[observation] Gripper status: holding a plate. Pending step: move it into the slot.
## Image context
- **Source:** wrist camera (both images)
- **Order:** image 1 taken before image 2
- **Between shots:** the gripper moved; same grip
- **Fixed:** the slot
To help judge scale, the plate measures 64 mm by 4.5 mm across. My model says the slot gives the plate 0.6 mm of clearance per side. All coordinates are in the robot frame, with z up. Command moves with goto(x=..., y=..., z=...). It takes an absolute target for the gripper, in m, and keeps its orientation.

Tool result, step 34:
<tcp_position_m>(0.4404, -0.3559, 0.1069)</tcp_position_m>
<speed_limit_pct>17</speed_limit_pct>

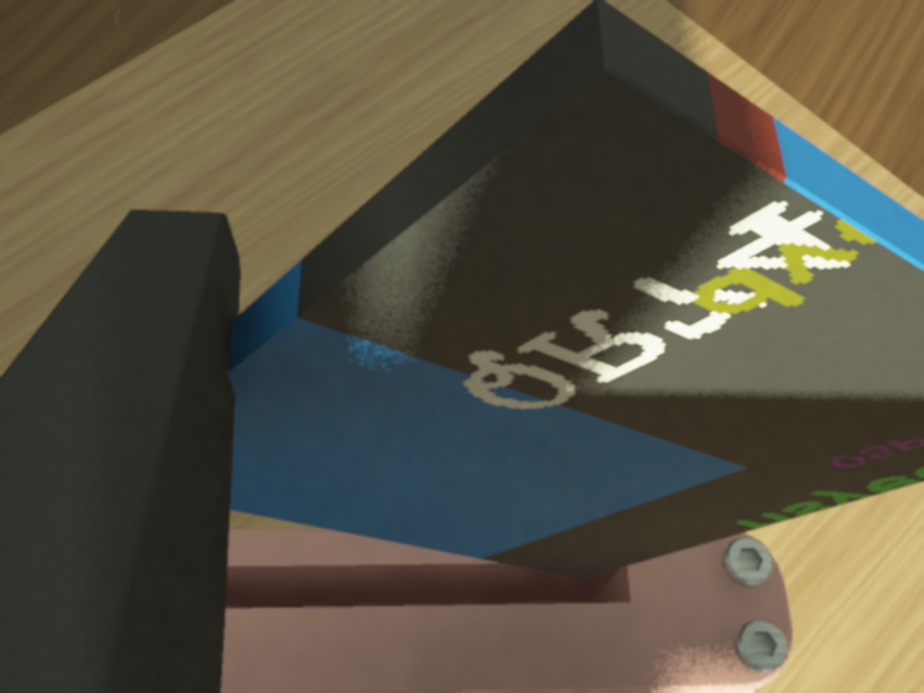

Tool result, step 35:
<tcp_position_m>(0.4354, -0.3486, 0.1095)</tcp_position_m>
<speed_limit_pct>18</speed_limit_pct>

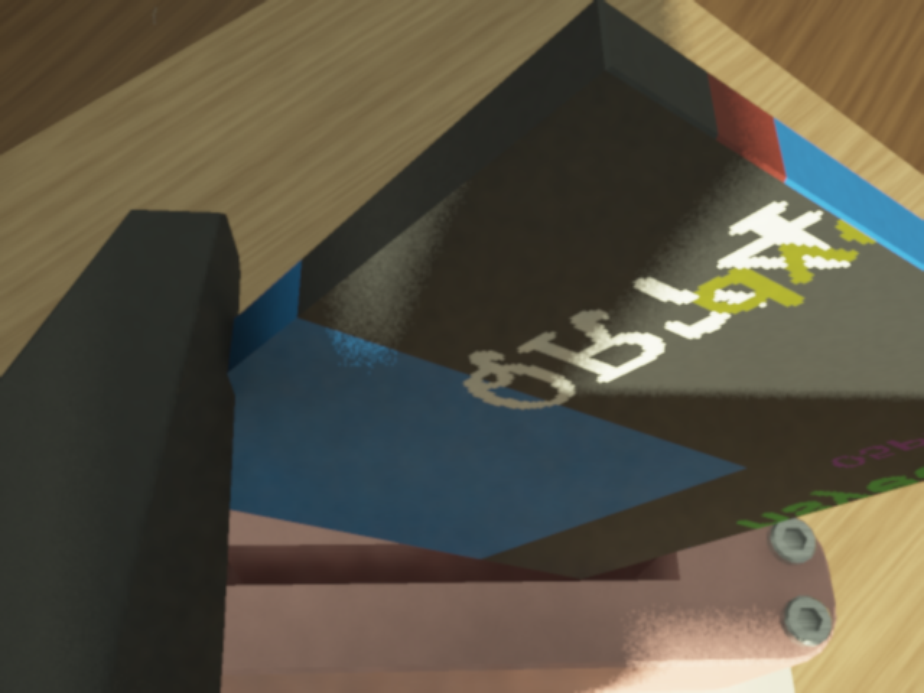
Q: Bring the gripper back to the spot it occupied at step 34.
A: goto(x=0.4404, y=-0.3559, z=0.1069)

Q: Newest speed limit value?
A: 18%
